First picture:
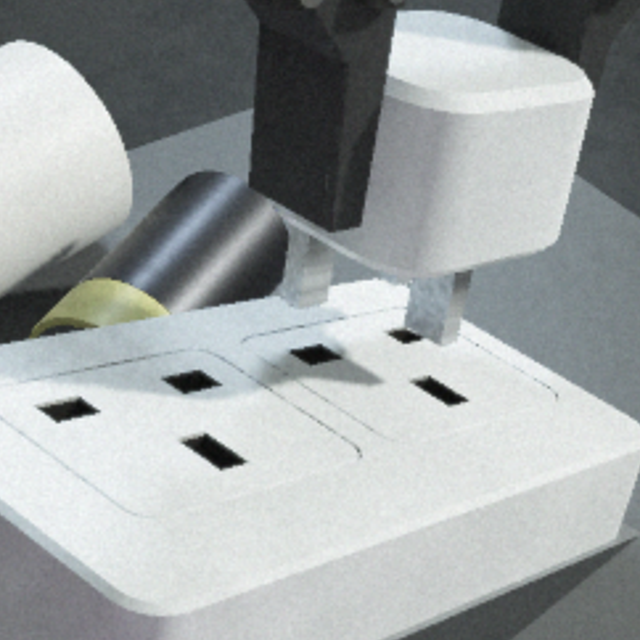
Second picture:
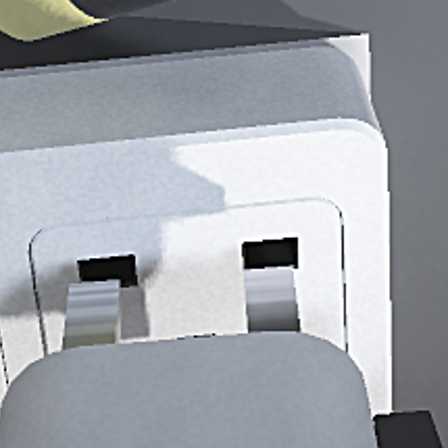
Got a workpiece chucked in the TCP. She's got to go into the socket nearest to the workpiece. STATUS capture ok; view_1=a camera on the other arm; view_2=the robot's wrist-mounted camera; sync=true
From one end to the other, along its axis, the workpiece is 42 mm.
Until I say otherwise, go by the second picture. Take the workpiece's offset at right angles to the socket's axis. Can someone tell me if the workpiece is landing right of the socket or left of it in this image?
It's landing left of it.

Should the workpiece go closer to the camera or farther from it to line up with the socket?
Farther

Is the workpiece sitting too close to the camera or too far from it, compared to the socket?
Too close

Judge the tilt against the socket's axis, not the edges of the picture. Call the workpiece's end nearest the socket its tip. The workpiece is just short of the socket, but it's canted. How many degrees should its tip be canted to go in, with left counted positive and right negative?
+3°
